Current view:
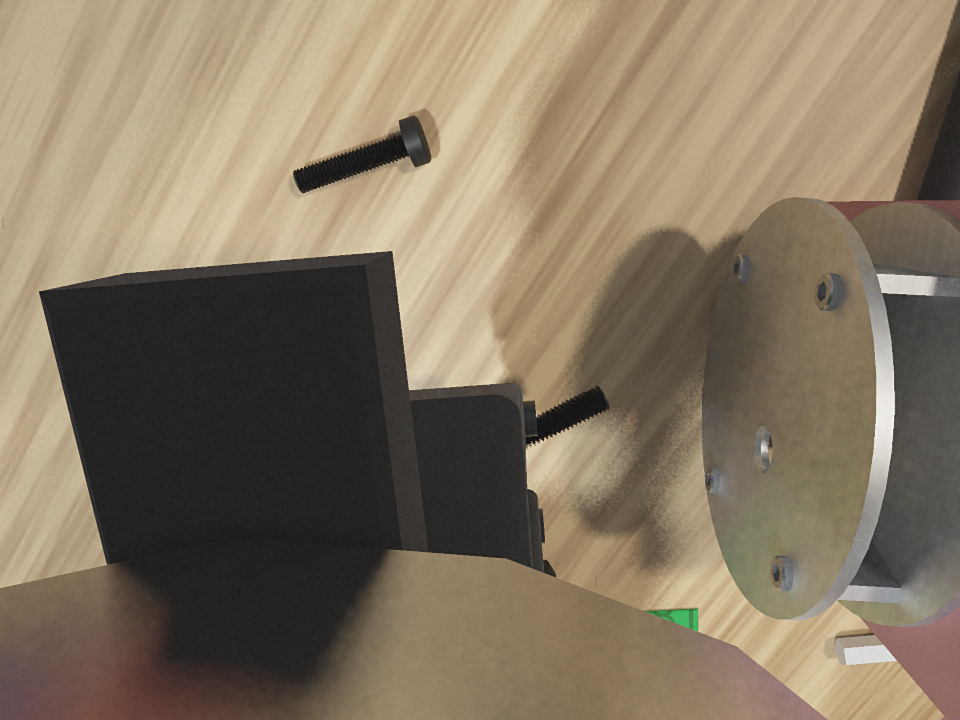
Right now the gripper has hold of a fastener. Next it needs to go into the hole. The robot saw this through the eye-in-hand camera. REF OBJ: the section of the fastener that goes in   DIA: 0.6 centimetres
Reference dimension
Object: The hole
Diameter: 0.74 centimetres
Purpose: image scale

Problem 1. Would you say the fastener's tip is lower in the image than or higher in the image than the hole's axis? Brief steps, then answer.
Tip at [603, 397], hole at [762, 449]
Gap along the axis ≈ 31.7 mm
Pushed straight in, it lands at [754, 405]
Its miss has a component of 43.7 px up in the image
Scale that way ≈ 4.87 px/mm
Offset = 43.7 / 4.87 = 9.0 mm
Final answer: higher

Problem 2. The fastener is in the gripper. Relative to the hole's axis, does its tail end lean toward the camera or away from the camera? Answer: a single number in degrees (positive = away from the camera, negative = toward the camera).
-2

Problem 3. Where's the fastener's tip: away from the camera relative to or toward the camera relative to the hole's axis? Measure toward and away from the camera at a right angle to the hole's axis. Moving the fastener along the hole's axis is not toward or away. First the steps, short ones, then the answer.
Tip at [603, 397], hole at [762, 449]
Gap along the axis ≈ 31.7 mm
Pushed straight in, it lands at [754, 405]
Its miss has a component of 9.6 px away from the camera
Scale that way ≈ 1.89 px/mm
Offset = 9.6 / 1.89 = 5.1 mm
Final answer: away

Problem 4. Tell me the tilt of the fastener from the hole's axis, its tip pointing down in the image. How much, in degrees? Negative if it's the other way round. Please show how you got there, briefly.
Tip at [603, 397]
10 mm back along its center line: [560, 417]
If it were straight, that would be at [555, 394]
The difference has a component of 23.0 px down in the image
At about 4.76 px/mm, that's 23.0 / 4.76 = 4.8 mm
Its tail end leans asin(4.8 / 10) = 29° that way, so its tip points up in the image
Final answer: -29

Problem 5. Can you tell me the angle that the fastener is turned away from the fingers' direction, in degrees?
79 degrees

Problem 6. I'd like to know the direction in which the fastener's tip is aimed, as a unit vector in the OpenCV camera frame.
[0.90, -0.43, 0.06]
